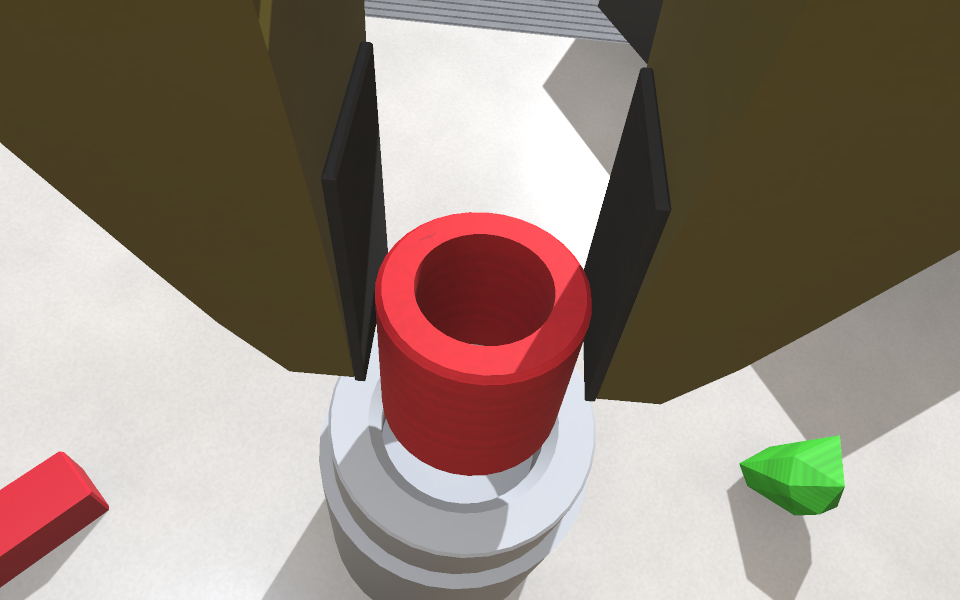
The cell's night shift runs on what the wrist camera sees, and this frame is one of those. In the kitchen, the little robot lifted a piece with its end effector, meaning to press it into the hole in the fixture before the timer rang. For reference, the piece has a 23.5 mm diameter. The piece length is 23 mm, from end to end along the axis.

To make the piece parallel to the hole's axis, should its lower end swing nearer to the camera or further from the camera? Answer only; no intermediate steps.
further
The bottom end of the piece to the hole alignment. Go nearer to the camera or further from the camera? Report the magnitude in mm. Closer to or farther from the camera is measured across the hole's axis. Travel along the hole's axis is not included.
0.0 mm
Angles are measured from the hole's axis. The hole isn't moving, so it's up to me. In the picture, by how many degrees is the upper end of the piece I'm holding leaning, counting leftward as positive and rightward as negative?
3.9°
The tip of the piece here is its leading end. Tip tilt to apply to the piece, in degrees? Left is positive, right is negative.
+3.9°
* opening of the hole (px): (465, 416)
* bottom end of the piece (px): (471, 392)
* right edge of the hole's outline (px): (545, 439)
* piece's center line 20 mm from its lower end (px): (483, 301)
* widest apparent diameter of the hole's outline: 166 px
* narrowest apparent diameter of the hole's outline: 155 px
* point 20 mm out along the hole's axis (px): (482, 353)
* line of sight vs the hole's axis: 22.6°
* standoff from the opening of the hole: 8.8 mm
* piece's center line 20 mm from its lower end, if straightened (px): (491, 317)
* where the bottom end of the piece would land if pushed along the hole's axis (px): (464, 416)
